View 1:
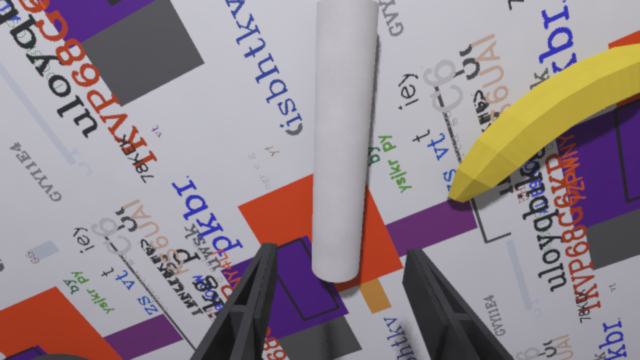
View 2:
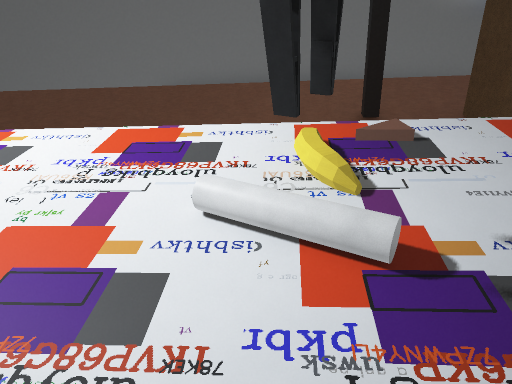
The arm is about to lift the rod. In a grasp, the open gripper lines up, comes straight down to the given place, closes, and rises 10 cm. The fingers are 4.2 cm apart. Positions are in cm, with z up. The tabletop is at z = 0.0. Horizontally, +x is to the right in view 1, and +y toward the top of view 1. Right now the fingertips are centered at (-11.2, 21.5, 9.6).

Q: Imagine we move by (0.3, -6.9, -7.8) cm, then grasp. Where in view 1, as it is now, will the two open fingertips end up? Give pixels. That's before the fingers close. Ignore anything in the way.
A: (302, 280) and (368, 283)

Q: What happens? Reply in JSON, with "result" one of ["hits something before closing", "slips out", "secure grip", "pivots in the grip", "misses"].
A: {"result": "misses"}
